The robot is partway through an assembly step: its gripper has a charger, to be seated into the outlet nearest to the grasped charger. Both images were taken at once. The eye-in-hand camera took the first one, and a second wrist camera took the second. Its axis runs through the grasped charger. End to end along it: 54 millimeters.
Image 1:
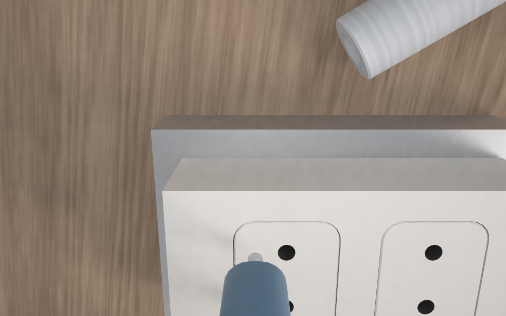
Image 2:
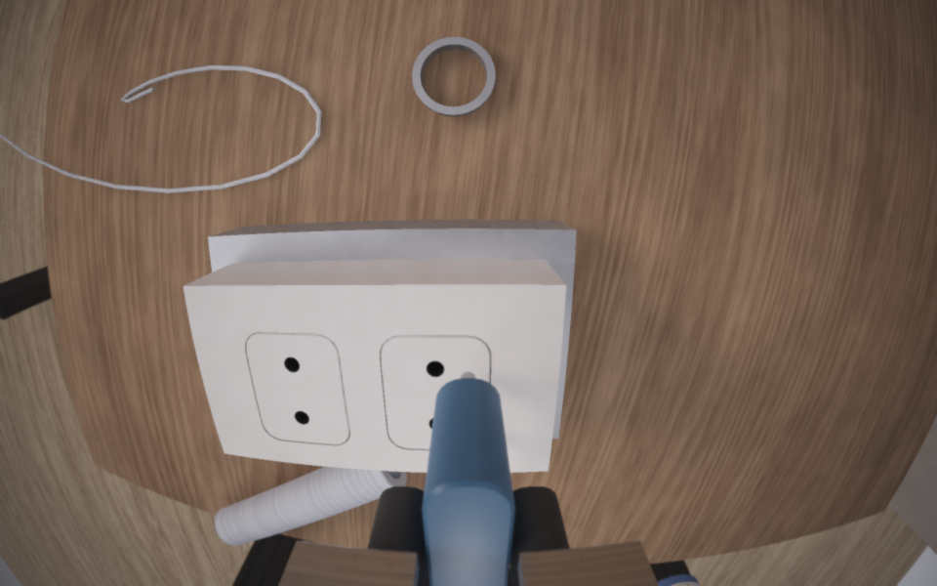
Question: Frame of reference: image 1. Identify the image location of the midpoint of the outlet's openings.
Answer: [285, 280]
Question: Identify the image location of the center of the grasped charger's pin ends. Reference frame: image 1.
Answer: [255, 287]
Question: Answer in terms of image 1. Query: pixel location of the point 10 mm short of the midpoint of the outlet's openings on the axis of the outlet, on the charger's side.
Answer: [288, 301]
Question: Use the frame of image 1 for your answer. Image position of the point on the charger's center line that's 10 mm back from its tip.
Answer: [255, 308]
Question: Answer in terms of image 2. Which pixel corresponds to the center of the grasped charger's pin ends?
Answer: [468, 406]
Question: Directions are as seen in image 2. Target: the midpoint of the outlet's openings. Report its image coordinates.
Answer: [436, 397]
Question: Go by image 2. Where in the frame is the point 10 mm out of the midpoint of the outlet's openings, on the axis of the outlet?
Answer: [433, 416]
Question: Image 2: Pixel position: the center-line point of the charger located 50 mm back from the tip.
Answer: [468, 543]
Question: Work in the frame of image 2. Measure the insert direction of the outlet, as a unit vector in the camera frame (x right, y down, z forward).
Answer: [0.00, -0.28, 0.96]
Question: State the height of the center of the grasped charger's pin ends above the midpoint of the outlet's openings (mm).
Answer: 4 mm
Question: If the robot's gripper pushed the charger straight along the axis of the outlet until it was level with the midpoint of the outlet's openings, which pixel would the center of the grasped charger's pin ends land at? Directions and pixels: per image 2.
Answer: [468, 399]
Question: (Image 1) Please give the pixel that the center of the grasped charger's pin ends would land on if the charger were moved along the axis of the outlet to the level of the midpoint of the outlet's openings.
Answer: [255, 279]
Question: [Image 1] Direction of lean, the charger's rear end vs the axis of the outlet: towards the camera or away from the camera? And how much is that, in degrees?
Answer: Towards, 0.6 degrees
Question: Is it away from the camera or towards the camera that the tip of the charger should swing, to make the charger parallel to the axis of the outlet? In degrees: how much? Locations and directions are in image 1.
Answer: Towards, 0.6 degrees
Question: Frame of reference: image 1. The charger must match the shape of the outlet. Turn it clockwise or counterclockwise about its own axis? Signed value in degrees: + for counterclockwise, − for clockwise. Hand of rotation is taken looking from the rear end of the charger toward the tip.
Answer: 0.0
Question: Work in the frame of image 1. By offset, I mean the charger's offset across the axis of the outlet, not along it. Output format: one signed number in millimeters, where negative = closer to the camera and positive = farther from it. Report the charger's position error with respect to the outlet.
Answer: -1
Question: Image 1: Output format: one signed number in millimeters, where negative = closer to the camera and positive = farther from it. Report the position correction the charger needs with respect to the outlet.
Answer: 1
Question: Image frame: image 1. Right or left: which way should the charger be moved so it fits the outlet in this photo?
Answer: right
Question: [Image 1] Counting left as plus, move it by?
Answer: -9 mm
